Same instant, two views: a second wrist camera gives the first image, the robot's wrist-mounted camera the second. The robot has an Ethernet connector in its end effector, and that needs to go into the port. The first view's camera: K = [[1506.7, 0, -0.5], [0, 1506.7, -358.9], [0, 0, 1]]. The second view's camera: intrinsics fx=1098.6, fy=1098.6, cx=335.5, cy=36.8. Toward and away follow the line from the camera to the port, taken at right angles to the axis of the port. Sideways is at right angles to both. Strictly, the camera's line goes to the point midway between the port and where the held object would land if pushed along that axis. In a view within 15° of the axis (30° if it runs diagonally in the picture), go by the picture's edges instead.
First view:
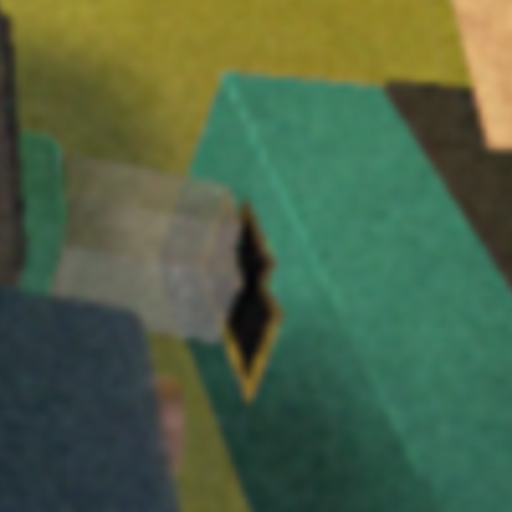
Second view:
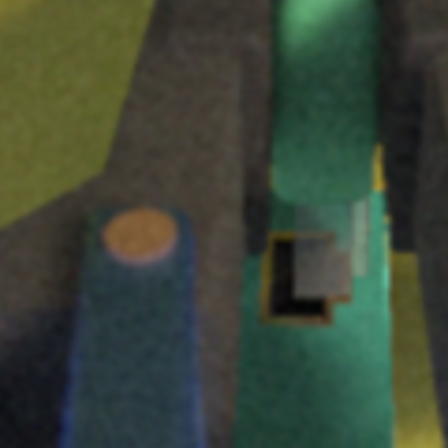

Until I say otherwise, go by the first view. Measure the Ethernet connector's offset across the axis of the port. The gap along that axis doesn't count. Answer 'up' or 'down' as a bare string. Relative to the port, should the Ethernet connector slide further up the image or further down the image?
down
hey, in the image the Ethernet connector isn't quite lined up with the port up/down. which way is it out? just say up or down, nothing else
up
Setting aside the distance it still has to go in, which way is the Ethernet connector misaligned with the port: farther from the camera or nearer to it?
Nearer
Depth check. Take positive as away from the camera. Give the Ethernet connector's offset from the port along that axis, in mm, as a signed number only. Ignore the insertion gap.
-1.8
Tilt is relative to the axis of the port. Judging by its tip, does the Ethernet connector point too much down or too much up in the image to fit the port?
down
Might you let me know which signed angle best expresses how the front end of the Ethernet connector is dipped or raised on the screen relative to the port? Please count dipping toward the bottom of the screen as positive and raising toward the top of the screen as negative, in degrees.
+6°
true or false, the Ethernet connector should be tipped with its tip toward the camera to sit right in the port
false
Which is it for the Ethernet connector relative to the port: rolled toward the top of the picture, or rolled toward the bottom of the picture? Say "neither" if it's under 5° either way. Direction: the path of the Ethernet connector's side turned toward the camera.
neither
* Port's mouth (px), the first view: (237, 291)
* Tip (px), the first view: (219, 259)
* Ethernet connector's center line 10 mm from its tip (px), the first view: (104, 239)
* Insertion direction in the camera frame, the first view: [0.95, 0.16, 0.26]
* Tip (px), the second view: (321, 263)
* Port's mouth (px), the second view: (298, 277)
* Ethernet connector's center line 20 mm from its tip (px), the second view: (323, 135)
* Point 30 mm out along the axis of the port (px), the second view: (297, 110)
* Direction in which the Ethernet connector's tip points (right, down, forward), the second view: [-0.02, 0.85, 0.53]
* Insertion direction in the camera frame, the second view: [-0.02, 0.75, 0.67]
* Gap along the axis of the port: 0.0025 m
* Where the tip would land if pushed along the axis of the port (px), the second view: (321, 275)
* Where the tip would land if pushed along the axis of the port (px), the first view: (246, 261)
